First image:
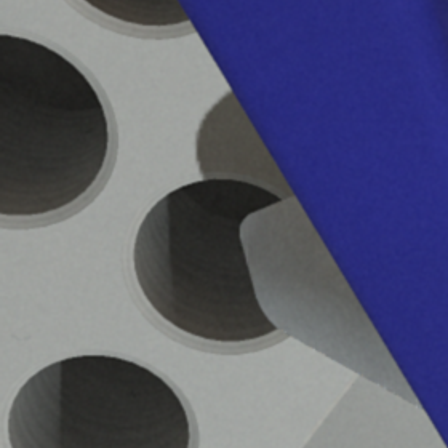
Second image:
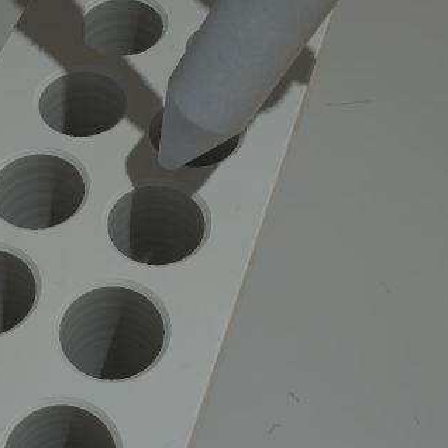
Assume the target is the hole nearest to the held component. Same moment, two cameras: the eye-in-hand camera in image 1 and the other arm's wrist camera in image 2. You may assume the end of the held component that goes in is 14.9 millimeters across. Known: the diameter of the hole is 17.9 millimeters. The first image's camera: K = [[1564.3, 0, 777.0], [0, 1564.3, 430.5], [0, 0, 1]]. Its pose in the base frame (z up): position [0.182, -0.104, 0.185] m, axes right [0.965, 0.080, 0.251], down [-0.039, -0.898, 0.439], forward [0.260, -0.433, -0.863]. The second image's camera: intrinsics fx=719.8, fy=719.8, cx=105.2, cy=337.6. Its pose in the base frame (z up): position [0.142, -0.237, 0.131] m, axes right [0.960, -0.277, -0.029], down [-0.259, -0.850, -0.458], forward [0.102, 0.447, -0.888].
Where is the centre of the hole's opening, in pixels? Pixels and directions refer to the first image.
(225, 265)
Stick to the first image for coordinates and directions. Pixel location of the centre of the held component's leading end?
(257, 230)
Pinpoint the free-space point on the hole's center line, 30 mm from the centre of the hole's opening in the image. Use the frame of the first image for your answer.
(207, 386)
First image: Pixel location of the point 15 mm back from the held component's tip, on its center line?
(336, 268)
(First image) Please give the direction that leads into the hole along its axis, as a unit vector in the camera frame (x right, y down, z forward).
[-0.25, -0.44, 0.86]
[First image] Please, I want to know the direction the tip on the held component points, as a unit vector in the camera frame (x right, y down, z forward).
[-0.70, -0.32, 0.64]
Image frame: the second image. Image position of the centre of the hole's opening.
(156, 220)
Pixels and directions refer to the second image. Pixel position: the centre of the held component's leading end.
(166, 163)
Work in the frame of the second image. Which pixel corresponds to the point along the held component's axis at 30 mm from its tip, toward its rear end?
(267, 13)
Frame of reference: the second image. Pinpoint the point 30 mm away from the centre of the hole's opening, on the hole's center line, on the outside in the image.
(163, 95)
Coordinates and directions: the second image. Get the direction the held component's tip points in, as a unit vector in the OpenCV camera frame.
[-0.44, 0.57, 0.70]
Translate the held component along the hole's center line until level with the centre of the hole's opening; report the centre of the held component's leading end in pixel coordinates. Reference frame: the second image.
(165, 189)
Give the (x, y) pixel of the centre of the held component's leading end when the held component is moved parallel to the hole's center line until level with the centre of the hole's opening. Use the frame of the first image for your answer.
(260, 207)
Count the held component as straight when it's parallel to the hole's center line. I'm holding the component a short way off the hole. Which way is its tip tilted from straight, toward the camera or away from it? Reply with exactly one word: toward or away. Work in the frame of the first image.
away
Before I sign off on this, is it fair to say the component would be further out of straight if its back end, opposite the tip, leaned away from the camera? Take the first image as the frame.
No
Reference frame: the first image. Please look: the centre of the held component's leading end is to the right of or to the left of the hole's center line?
right
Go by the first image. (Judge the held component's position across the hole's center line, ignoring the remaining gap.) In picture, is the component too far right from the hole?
Yes
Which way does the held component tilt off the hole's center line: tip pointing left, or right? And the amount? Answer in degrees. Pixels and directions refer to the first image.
left, 28 degrees
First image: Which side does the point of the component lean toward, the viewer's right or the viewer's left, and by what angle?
The viewer's left, 28°
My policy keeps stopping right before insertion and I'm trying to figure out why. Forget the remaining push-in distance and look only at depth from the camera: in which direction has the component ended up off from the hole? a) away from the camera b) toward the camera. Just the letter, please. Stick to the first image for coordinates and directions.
b
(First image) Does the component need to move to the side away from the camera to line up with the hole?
Yes
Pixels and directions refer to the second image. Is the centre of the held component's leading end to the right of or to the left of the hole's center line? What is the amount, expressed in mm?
right, 1.3 mm
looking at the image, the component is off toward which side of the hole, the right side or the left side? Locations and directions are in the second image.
the right side
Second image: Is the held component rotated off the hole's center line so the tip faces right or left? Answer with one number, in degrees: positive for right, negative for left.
-26
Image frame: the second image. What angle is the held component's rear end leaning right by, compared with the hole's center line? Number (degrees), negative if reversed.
26
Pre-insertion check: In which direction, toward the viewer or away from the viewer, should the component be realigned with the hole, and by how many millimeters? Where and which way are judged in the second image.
Toward the viewer, 7.2 mm
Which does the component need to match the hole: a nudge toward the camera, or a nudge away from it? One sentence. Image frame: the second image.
It needs a nudge toward the camera.
